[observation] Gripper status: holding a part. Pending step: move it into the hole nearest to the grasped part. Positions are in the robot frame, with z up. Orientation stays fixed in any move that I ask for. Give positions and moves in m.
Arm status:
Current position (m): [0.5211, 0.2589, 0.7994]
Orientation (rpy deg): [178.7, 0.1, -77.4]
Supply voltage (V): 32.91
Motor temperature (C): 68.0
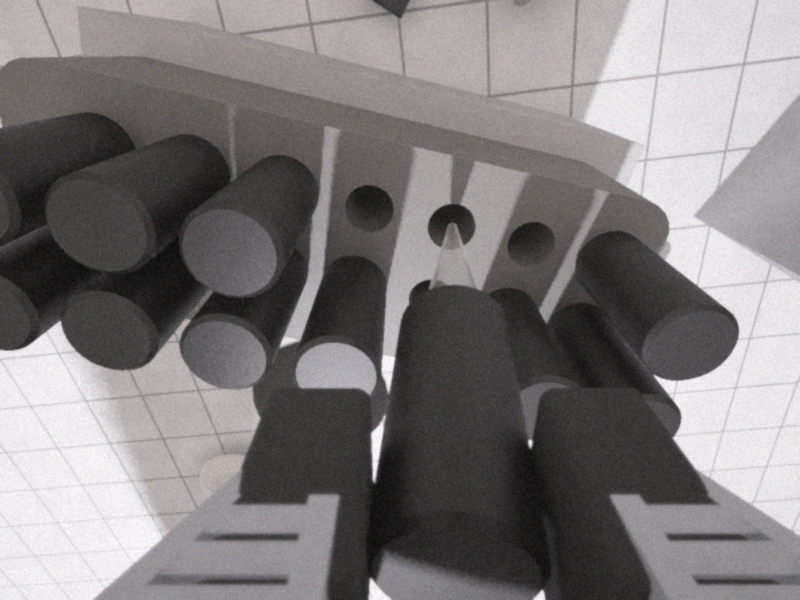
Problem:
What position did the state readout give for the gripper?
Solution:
[0.5211, 0.2589, 0.7994]

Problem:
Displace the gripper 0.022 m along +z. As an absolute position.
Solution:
[0.5211, 0.2589, 0.8214]

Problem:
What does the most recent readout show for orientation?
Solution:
[178.7, 0.1, -77.4]
